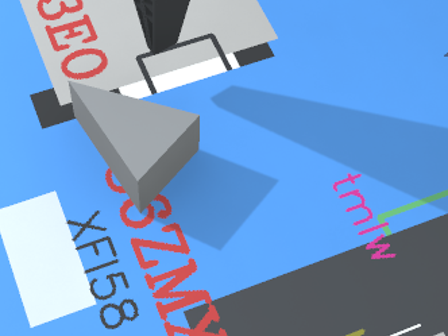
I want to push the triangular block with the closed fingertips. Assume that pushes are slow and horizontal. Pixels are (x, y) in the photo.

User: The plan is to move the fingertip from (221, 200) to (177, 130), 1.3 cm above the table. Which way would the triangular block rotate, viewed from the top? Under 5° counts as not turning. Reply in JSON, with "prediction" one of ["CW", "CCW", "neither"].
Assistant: {"prediction": "CCW"}
